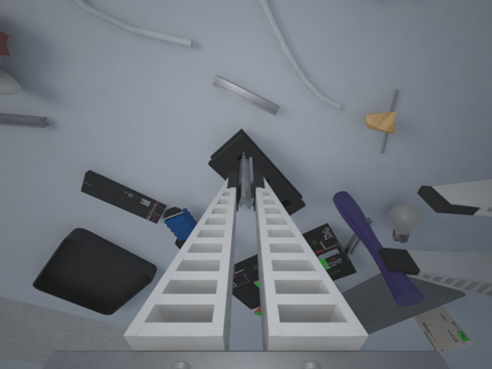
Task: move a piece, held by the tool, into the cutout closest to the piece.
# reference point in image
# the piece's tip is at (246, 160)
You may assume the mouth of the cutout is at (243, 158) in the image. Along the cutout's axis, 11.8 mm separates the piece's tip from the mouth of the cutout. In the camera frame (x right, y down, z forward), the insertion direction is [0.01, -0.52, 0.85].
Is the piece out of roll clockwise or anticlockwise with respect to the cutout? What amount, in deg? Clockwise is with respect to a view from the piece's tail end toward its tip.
Can't tell exactly from this view: probably between 28° anticlockwise and 56° anticlockwise. I'd look again from closer, or from another side.
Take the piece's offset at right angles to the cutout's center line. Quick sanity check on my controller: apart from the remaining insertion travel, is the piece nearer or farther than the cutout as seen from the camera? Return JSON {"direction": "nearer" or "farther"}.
{"direction": "nearer"}
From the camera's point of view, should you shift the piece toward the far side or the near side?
The far side
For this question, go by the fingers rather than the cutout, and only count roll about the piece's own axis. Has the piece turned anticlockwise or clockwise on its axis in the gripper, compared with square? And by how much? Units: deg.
Can't tell exactly from this view: somewhere between 38° clockwise and 10° clockwise. A closer look or another angle would help.
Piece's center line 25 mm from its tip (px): (246, 173)
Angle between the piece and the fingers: 0°
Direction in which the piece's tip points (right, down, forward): [0.00, -0.52, 0.85]
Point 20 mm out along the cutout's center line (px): (243, 168)
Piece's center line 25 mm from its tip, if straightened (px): (245, 173)
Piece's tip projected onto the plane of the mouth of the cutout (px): (246, 155)
